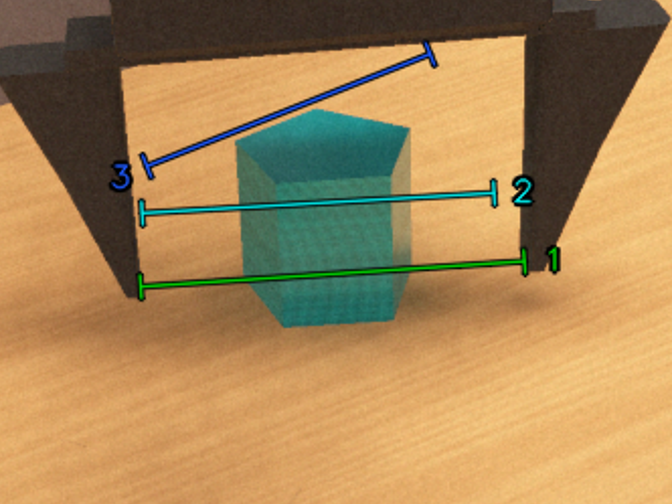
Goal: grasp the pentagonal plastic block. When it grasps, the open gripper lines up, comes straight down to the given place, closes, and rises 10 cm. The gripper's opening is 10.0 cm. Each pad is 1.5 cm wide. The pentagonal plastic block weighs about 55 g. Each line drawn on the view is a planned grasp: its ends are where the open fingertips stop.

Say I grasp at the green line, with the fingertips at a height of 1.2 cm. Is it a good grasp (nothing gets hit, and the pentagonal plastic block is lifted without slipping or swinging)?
Yes
